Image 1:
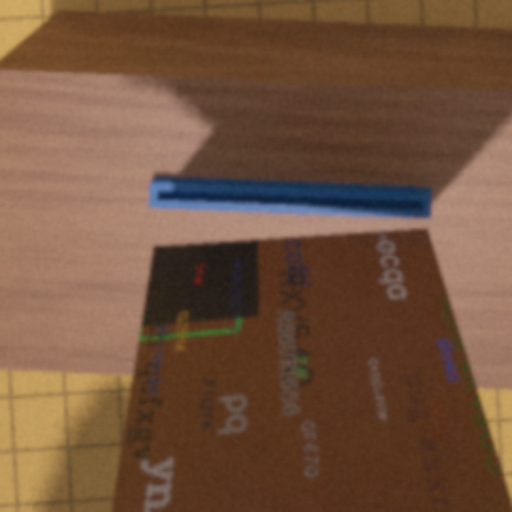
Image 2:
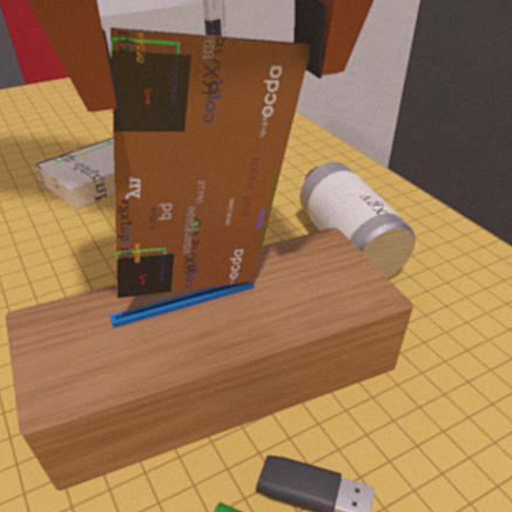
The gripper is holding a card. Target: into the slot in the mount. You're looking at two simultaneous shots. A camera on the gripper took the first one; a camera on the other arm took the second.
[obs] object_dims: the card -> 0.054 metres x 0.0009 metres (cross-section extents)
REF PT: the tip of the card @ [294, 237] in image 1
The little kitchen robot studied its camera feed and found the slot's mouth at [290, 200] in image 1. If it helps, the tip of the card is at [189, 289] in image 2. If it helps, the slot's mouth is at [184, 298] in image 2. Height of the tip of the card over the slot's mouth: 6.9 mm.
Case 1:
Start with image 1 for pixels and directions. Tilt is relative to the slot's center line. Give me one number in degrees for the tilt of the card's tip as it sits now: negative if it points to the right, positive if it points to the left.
+10°
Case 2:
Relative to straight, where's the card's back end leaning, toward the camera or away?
It's leaning away from the camera.
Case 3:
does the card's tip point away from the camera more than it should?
no
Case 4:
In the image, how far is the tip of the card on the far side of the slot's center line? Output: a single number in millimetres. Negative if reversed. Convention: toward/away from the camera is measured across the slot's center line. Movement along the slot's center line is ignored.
3.0
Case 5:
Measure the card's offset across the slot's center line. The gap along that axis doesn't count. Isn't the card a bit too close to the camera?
No
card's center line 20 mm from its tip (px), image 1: [301, 323]
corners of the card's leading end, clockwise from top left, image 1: [160, 244], [420, 227], [420, 231], [160, 248]
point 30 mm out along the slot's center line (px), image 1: [270, 305]
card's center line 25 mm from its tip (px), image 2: [195, 235]
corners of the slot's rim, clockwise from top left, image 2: [115, 316], [246, 279], [248, 282], [116, 319]
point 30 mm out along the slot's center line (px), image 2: [174, 233]
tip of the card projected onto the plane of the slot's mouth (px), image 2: [190, 302]
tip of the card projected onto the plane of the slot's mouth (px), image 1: [298, 216]
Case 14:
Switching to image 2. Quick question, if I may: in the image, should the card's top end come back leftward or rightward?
It should come back 11° leftward.
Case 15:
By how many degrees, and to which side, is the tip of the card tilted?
11° to the left
